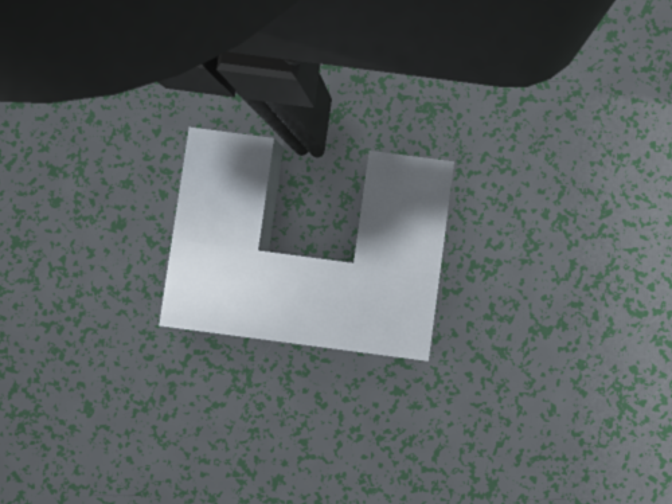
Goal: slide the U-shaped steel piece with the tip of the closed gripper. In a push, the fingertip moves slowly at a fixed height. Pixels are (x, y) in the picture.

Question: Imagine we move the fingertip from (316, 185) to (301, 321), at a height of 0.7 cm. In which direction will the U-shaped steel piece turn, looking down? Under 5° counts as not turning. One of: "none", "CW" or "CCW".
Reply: none

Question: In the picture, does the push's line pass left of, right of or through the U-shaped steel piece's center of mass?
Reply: Through it

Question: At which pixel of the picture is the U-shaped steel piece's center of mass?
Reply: (310, 254)

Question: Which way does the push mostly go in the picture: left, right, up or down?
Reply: down
